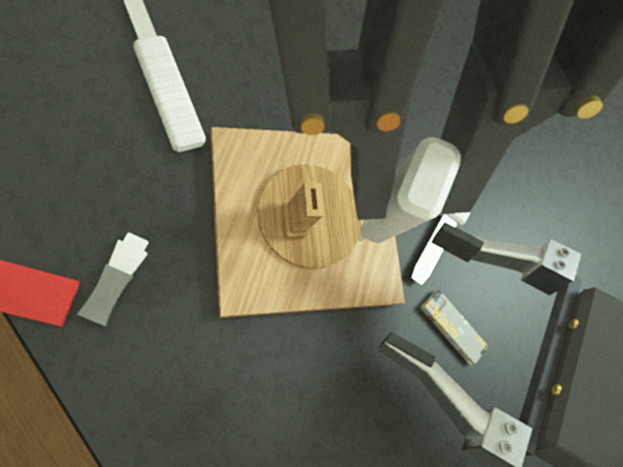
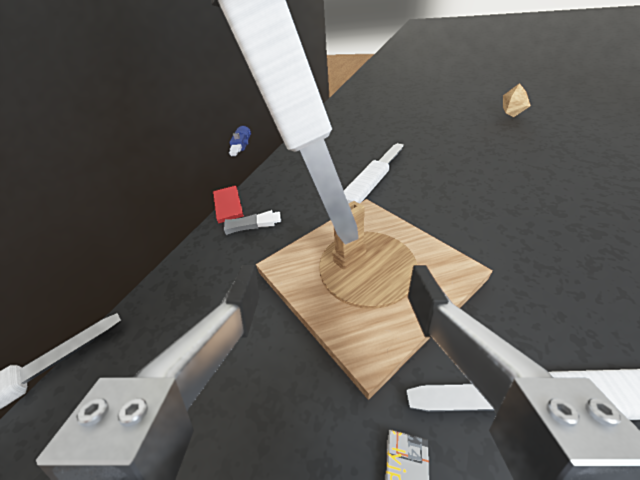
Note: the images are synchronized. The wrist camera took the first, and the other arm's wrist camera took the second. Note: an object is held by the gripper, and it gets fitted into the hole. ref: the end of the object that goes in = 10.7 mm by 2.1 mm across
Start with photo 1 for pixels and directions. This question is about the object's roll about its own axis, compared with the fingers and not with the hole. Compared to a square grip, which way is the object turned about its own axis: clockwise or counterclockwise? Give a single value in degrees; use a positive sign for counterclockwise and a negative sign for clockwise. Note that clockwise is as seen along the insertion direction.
-27
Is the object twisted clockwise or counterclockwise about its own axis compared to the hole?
clockwise
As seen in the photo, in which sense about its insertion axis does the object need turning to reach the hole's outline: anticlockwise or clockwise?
anticlockwise
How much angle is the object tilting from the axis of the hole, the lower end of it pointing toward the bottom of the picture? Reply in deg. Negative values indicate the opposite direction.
-10
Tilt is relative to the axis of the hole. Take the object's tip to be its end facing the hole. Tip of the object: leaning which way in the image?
Right
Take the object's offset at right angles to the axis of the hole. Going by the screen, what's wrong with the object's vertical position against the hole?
It's low
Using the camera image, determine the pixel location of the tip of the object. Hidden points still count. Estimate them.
(361,233)
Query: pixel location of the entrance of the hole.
(314,198)
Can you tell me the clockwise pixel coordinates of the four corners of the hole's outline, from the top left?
(310,188), (315,188), (318,209), (312,209)
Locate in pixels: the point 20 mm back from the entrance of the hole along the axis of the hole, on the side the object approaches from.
(327,185)
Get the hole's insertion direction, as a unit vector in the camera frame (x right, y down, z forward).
[-0.30, 0.26, 0.92]
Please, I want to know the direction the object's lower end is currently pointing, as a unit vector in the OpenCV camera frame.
[-0.02, 0.10, 0.99]
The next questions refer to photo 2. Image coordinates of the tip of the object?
(351,241)
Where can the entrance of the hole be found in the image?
(348,209)
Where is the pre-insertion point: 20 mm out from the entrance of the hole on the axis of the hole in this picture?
(347,180)
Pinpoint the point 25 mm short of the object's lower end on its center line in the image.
(334,200)
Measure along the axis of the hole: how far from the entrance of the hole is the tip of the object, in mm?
2.0 mm
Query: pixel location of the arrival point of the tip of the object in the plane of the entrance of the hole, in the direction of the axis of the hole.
(351,244)
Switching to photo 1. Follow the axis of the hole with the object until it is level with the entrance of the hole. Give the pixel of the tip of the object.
(359,234)
